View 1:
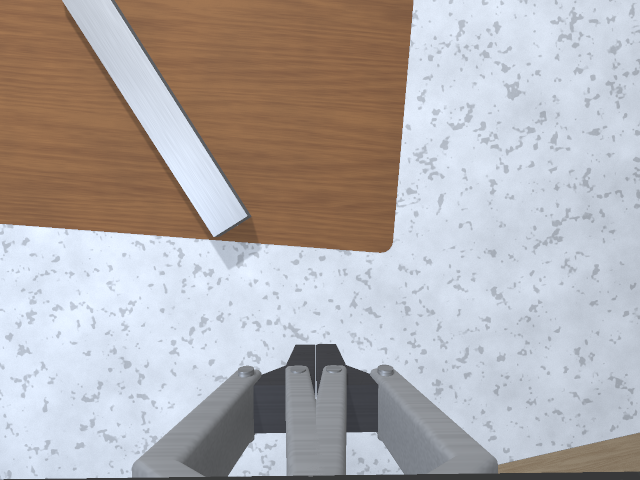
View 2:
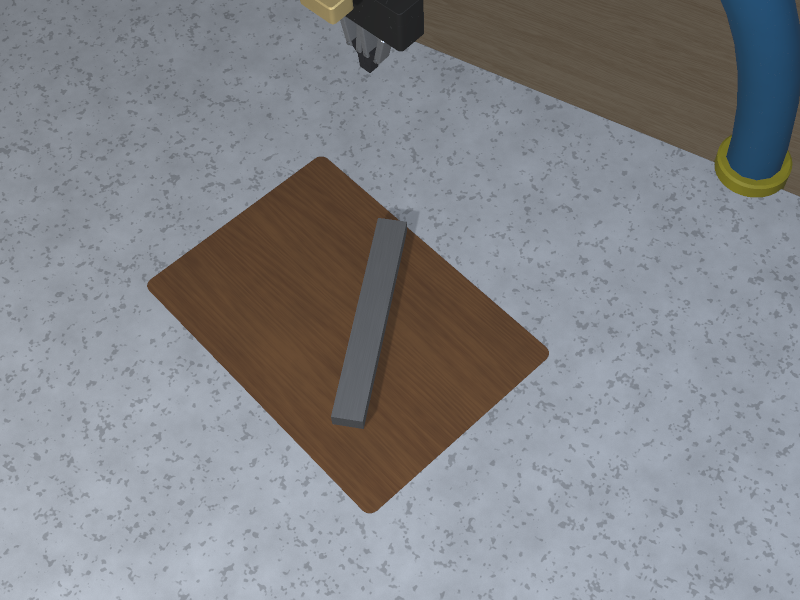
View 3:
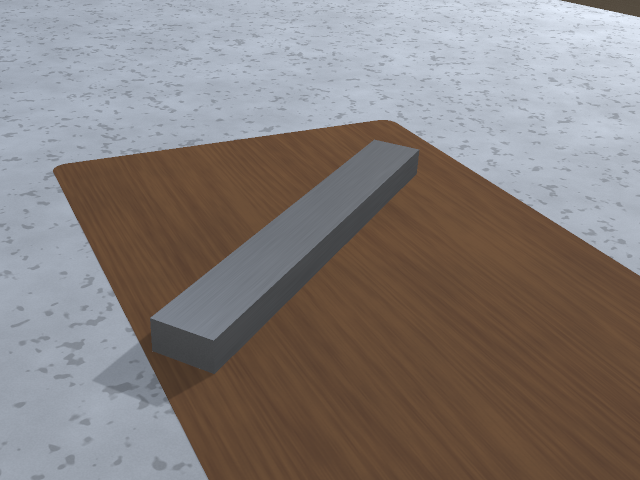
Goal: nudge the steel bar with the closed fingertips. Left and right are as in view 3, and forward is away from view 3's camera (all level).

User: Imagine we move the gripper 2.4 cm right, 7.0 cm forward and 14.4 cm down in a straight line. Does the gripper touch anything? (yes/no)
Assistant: no
